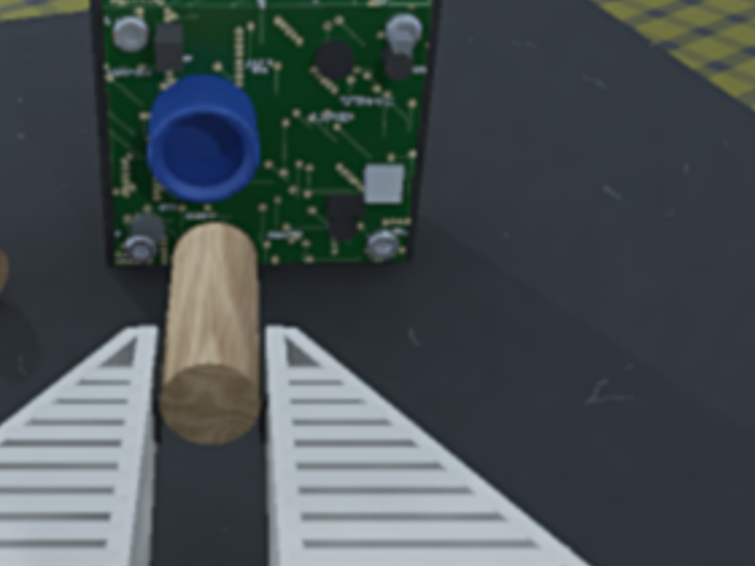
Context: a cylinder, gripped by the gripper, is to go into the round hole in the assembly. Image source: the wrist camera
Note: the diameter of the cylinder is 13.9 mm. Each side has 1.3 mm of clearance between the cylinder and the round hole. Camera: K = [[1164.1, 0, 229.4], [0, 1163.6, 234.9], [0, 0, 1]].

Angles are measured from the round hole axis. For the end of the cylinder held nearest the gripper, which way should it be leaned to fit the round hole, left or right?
right

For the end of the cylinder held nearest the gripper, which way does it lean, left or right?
left

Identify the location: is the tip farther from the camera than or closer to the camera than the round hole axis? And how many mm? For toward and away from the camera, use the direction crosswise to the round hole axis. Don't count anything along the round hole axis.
1.5 mm closer

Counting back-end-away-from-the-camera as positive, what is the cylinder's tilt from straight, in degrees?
-6 degrees

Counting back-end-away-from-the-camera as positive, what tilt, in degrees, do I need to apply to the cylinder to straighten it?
6 degrees

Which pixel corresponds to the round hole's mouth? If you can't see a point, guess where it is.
(203, 156)

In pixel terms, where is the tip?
(215, 260)

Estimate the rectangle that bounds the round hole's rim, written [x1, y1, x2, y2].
[162, 120, 244, 191]

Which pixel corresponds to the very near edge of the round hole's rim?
(202, 119)

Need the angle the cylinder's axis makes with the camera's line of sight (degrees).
29

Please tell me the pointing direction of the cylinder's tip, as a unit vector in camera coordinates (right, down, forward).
[0.01, -0.47, 0.88]

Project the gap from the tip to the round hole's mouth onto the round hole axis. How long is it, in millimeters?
37.7 mm

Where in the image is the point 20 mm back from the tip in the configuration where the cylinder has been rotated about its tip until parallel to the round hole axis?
(218, 333)

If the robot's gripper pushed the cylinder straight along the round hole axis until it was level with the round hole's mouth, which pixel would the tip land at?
(210, 149)

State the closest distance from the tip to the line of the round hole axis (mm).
2.1
